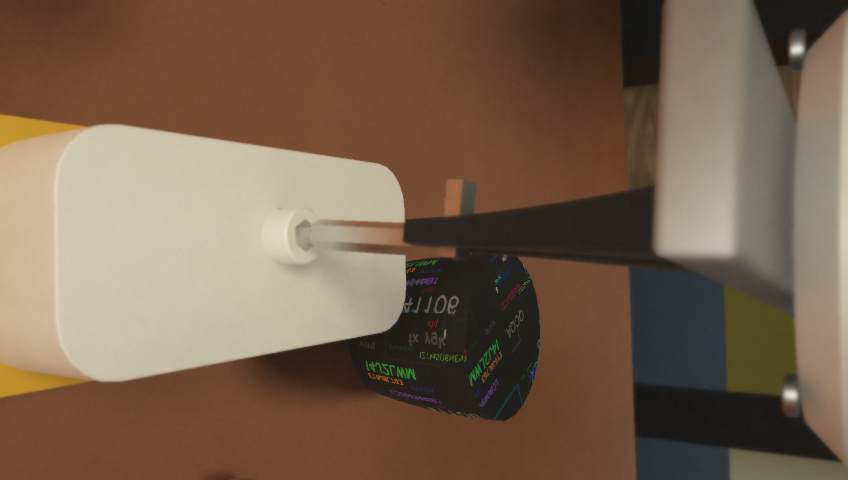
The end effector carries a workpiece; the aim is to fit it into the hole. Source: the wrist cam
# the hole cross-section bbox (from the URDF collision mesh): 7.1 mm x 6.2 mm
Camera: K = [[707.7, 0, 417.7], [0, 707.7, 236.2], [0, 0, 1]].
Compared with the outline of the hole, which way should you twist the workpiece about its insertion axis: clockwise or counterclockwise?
Twist it counterclockwise.
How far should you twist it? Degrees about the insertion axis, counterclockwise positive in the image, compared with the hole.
+8
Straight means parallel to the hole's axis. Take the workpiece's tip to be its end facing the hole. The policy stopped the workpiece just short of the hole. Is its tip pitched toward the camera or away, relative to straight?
Its tip is pitched toward the camera.
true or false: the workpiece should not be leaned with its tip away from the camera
false
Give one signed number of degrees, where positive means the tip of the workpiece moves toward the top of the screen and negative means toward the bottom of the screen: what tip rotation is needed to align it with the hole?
-4
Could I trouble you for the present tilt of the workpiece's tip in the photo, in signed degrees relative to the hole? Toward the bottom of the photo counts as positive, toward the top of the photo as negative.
-4°
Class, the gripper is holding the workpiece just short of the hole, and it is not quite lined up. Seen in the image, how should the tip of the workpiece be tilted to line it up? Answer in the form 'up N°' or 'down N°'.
down 4°
